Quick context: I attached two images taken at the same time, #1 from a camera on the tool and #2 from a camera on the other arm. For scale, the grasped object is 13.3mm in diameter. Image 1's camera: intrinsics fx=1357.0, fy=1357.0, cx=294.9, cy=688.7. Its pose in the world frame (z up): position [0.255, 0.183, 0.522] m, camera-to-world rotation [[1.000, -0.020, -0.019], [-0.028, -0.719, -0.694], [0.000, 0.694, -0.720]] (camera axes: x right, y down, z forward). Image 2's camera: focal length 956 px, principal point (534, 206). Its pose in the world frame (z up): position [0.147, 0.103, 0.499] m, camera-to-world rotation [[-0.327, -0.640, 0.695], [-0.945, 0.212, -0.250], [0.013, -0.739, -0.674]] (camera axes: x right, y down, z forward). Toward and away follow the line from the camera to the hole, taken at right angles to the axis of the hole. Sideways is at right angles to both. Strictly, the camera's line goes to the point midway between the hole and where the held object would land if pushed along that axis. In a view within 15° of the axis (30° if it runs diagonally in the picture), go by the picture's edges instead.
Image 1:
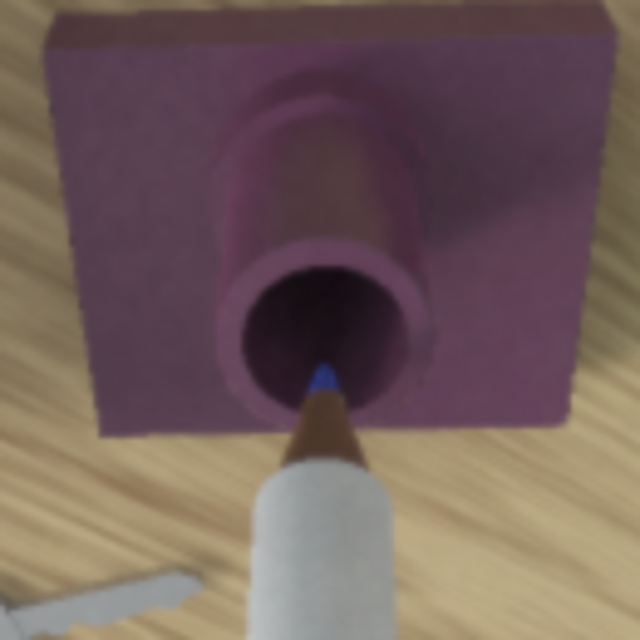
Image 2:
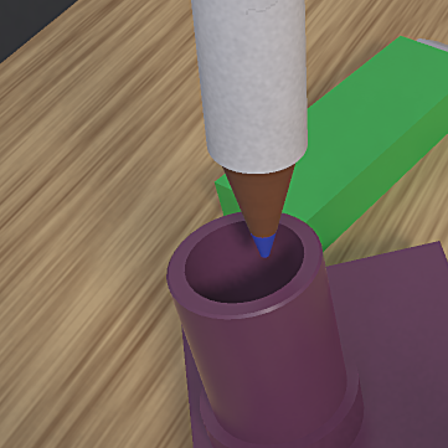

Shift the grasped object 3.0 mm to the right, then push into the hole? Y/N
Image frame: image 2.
No. That move goes the wrong way. Tilt the grasped object's back end 7° to the left, pivoting on its leading end. Shift the grasped object 3.0 mm to the left. Then guide it straight in.
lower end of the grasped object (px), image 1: (324, 370)
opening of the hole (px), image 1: (325, 343)
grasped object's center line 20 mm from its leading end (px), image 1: (323, 501)
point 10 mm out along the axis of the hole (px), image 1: (326, 395)
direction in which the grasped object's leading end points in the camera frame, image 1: [0.02, -0.78, 0.63]
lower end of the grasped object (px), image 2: (264, 254)
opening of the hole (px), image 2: (245, 259)
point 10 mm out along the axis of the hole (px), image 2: (231, 210)
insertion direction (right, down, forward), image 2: [-0.01, 0.74, 0.67]
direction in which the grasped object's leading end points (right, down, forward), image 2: [-0.14, 0.74, 0.65]
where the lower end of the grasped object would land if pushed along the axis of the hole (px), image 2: (265, 255)
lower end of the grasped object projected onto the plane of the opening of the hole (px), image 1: (324, 369)
